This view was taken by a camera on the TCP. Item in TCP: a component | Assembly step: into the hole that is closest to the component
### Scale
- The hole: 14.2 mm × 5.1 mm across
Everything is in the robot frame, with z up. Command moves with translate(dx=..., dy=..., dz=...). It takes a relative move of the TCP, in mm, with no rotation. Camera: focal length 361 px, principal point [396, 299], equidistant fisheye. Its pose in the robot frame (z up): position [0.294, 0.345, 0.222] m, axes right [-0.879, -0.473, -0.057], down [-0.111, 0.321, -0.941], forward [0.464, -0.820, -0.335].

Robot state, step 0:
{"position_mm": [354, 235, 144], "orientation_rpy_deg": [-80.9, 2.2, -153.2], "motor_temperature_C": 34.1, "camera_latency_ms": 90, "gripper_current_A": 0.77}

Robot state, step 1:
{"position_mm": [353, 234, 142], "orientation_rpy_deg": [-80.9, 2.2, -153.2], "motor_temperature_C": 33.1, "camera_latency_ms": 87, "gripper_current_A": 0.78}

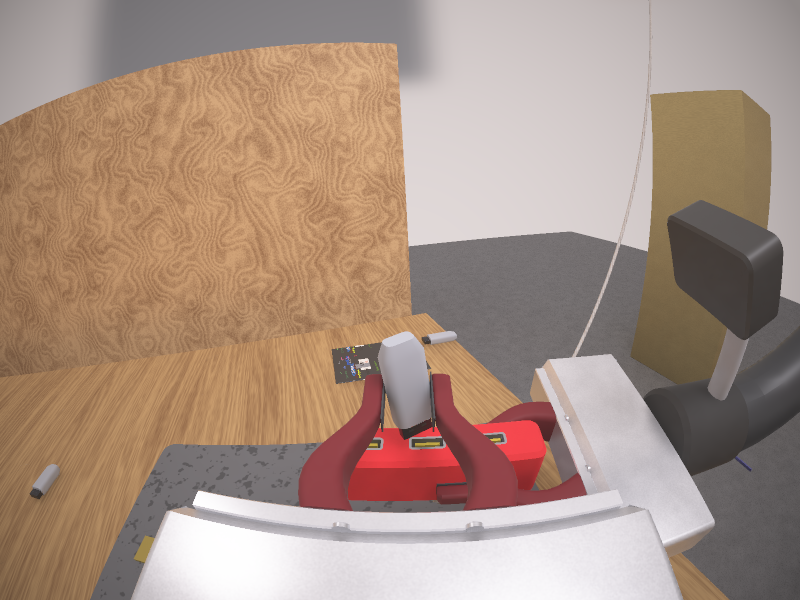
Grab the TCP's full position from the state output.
[353, 234, 142]

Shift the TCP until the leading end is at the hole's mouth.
translate(dx=-4, dy=-3, dz=-9)
